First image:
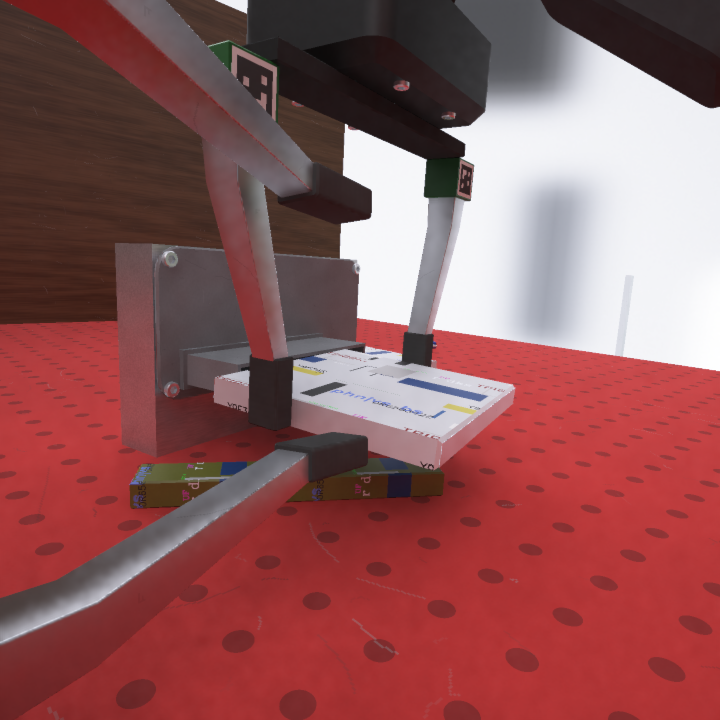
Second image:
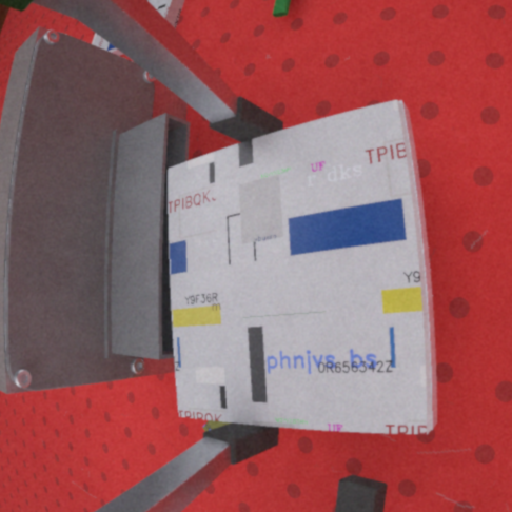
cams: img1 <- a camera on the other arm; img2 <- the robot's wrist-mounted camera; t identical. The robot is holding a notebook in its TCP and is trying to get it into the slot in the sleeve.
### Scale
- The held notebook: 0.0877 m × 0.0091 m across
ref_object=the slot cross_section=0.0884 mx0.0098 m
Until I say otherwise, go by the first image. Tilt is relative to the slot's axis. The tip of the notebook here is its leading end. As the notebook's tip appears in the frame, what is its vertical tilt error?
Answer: Tip tilted up
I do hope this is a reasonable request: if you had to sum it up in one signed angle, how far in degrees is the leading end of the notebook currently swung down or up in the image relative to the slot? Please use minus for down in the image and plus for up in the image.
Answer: +3°
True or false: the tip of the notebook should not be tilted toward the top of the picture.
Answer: True
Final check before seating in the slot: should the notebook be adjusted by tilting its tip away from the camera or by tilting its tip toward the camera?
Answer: It should be adjusted by tilting its tip 5° away from the camera.
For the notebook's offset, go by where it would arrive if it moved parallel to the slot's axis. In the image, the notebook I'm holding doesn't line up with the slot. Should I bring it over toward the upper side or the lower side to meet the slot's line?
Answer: upper
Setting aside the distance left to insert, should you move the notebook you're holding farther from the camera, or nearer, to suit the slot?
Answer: Farther
